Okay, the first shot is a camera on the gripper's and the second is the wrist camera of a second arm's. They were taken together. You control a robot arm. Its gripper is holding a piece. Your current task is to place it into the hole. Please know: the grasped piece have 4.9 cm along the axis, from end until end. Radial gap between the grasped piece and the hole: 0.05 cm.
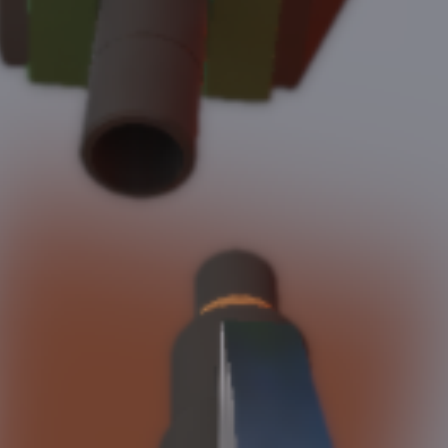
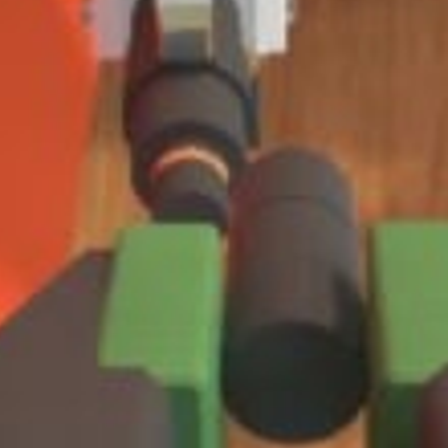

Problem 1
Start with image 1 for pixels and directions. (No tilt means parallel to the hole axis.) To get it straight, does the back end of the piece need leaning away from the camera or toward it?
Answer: Away from the camera
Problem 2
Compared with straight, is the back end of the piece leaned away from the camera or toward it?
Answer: Toward the camera
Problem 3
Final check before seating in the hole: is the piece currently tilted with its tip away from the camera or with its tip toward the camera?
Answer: It is tilted with its tip 7° away from the camera.
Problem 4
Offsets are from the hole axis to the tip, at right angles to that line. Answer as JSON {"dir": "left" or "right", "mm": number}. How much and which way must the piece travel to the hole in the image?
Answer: {"dir": "left", "mm": 9.6}
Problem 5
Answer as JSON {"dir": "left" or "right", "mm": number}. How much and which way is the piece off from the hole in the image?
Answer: {"dir": "right", "mm": 9.6}
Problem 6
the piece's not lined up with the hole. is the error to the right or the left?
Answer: to the right
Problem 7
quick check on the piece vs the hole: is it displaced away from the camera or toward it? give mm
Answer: away from the camera, 5.9 mm
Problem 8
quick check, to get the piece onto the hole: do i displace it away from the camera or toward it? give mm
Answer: toward the camera, 5.9 mm
